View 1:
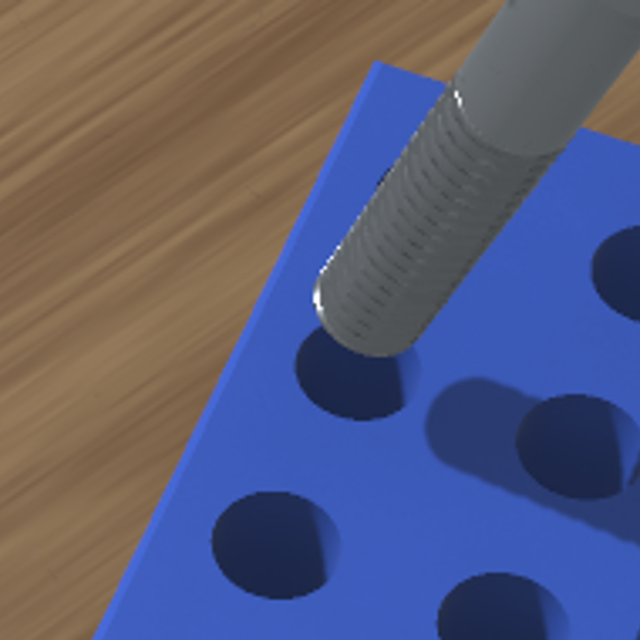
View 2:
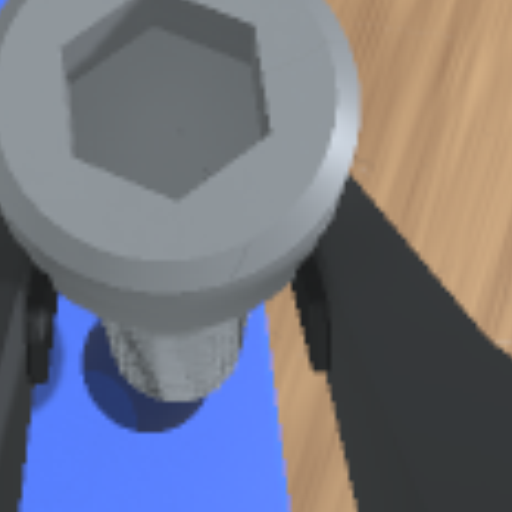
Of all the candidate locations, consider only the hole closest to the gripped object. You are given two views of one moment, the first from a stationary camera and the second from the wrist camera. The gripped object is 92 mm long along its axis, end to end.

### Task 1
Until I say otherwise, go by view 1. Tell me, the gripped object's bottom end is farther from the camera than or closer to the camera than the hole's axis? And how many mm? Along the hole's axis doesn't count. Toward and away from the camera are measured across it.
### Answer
0.7 mm closer

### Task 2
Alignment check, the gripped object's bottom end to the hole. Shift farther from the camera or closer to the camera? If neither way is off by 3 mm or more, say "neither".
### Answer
neither

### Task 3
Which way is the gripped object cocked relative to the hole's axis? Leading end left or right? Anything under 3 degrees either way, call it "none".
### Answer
left

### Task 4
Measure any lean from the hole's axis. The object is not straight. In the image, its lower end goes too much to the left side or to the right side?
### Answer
left

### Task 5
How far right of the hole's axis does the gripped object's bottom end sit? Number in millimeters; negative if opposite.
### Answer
-1.0

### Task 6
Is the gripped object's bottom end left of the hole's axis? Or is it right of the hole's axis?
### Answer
left

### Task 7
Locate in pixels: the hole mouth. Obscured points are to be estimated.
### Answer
[358, 368]

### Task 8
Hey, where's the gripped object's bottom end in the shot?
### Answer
[368, 307]

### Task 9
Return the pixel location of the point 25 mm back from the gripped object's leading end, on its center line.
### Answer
[446, 199]

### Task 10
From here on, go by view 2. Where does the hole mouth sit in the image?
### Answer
[147, 364]

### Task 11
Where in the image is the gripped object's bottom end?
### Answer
[176, 336]

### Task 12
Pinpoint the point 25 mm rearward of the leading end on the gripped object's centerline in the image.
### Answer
[174, 295]

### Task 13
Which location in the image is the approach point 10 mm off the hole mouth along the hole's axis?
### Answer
[163, 349]

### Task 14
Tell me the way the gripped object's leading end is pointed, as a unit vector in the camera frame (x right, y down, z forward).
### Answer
[0.06, 0.39, 0.92]

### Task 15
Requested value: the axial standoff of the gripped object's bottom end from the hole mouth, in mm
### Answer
14.0

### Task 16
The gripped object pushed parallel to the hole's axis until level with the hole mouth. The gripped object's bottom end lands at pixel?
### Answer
[154, 357]

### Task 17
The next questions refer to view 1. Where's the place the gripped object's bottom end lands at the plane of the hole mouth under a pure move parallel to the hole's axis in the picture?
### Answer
[349, 370]
